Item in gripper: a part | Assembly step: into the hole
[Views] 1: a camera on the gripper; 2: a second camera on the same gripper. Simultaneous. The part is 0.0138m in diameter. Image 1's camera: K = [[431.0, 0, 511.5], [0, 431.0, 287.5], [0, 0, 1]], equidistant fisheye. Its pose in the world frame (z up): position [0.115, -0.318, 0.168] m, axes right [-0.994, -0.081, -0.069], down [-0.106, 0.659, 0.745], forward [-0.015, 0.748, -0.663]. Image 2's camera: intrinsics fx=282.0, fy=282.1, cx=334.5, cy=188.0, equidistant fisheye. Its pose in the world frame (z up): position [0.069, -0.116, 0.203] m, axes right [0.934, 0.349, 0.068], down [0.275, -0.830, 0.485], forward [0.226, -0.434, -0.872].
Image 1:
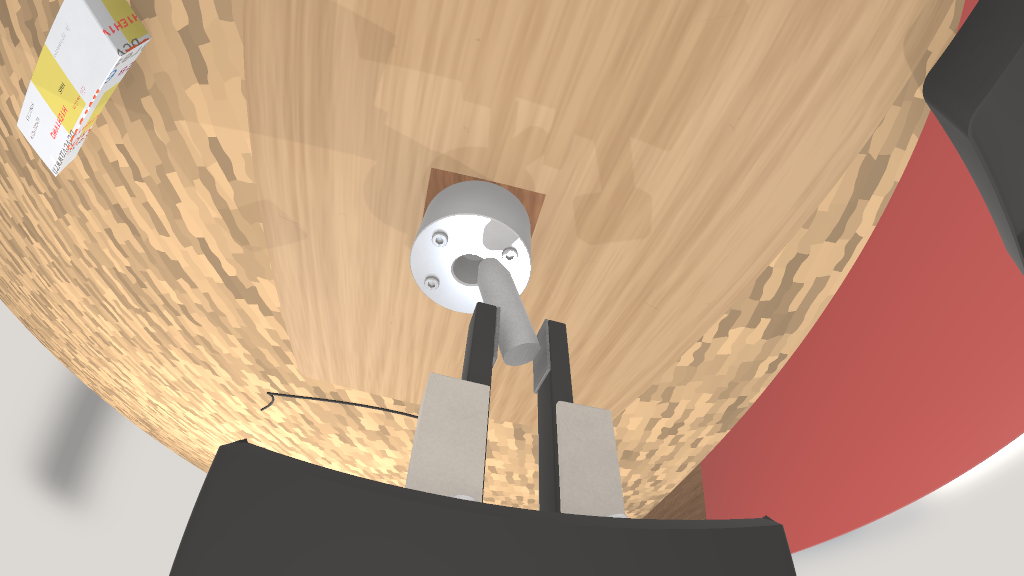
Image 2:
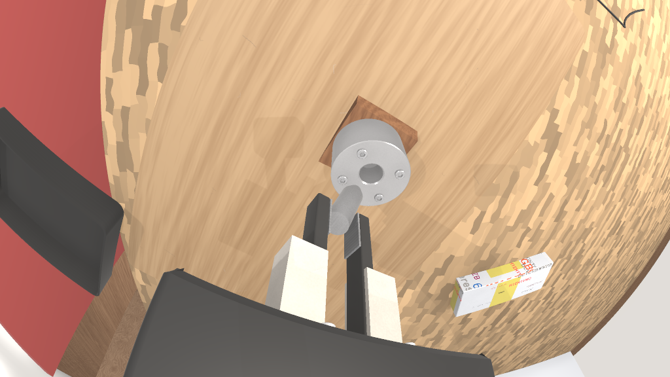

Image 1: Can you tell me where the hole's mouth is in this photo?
(470, 270)

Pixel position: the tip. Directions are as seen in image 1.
(488, 264)

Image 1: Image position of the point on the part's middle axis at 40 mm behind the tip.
(518, 343)

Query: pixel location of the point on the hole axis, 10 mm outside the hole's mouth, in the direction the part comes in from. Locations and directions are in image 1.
(468, 284)

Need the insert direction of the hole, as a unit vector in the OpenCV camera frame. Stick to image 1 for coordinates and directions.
[0.02, -0.62, 0.79]

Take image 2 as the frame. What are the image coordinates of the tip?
(354, 190)

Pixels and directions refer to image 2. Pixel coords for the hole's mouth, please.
(371, 174)

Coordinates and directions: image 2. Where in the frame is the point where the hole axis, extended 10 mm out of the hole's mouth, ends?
(372, 183)

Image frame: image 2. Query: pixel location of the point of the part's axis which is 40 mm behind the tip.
(338, 219)

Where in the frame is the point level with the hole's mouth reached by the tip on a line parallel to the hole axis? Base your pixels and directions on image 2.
(354, 182)

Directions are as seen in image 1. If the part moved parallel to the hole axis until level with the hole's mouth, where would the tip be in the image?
(490, 252)

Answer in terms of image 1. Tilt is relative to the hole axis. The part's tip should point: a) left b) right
b

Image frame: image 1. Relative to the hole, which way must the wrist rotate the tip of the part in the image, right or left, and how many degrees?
Right, 19.8 degrees

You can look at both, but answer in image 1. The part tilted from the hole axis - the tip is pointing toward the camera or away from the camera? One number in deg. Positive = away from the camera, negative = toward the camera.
-8.0

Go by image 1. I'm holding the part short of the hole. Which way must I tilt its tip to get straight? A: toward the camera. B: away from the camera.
B

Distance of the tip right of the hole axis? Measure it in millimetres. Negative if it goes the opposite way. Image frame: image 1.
7

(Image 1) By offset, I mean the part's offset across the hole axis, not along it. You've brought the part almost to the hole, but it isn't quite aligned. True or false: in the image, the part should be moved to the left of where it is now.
True

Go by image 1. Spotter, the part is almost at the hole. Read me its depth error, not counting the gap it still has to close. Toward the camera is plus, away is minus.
+11 mm
